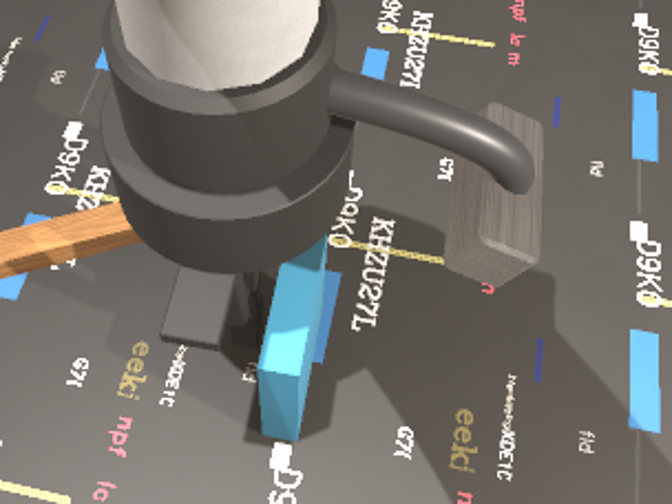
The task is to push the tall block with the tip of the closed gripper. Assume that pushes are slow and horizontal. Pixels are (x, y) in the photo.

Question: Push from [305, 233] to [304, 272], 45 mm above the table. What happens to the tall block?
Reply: It slides along with almost no turn.
